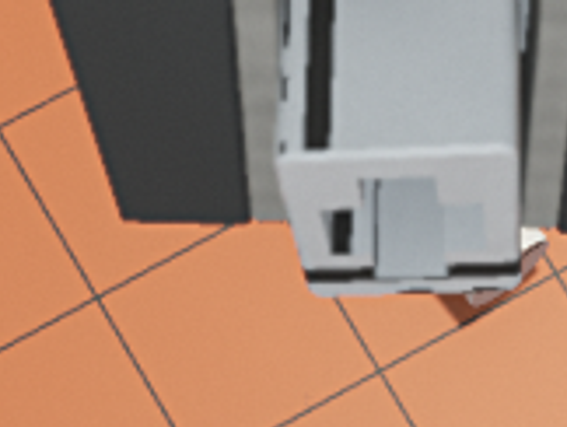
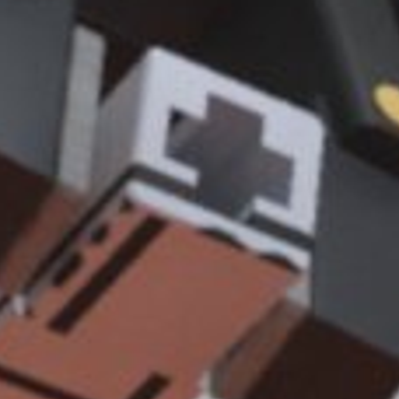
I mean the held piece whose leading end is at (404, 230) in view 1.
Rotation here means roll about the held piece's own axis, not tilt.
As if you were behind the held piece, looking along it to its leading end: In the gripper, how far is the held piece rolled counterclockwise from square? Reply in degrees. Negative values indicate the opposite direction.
-6
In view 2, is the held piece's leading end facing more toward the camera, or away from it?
toward
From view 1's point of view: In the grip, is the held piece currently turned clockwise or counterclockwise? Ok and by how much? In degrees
counterclockwise, 6°
